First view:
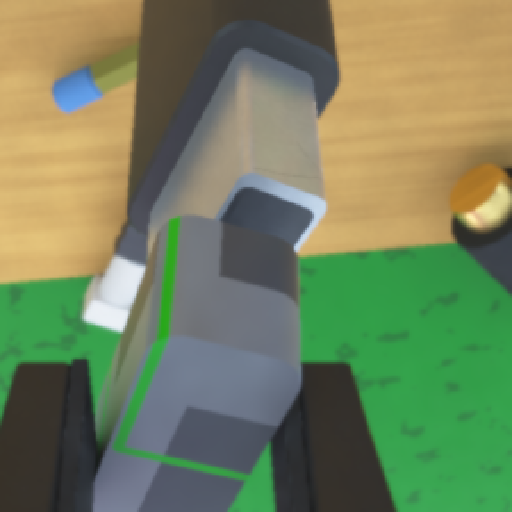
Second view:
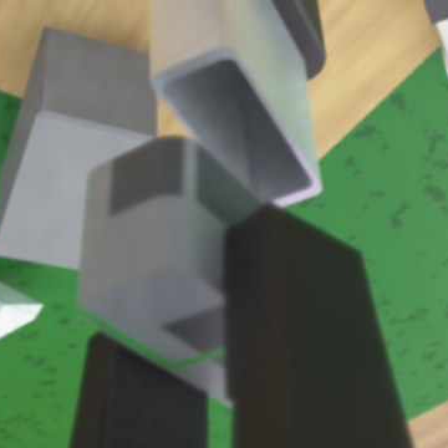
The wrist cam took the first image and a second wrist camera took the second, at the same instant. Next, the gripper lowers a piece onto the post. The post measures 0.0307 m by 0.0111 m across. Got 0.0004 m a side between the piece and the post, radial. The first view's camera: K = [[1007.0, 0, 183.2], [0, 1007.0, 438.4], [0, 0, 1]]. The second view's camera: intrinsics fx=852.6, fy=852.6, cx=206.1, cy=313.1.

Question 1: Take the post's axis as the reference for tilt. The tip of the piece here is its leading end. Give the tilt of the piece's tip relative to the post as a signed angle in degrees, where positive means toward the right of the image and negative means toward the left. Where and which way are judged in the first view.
+2.4°
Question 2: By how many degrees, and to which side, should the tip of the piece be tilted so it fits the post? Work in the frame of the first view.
2.4° to the left
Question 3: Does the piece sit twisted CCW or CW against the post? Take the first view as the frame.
It sits twisted 7.6° CCW.
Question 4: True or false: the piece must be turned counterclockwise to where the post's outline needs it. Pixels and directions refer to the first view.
False
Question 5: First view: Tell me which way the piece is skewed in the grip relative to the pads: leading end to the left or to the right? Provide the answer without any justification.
Right
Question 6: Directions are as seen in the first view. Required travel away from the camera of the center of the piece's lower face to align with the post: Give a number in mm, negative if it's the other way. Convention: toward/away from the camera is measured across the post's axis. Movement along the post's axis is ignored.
1.7
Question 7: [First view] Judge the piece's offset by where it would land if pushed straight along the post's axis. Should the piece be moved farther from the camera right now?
Yes
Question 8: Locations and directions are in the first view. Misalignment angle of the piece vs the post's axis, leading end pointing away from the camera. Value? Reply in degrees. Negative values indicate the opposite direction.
1.2
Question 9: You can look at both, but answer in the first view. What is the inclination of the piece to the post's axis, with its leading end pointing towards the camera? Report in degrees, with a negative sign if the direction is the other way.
-1.2
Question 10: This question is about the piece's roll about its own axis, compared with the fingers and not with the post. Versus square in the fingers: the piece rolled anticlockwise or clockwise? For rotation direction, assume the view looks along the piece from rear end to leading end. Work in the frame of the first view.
Clockwise
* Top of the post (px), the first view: (228, 278)
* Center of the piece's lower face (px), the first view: (189, 338)
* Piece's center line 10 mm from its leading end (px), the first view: (184, 405)
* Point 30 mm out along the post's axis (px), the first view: (231, 479)
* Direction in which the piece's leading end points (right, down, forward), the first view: [0.06, -0.78, 0.62]
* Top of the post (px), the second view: (243, 140)
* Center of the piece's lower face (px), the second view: (214, 226)
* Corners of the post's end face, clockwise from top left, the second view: (144, 77), (230, 41), (325, 192), (253, 216)
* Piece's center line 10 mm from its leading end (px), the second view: (215, 296)
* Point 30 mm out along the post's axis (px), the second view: (259, 345)
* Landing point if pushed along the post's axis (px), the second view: (210, 154)
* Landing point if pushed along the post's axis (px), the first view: (190, 267)
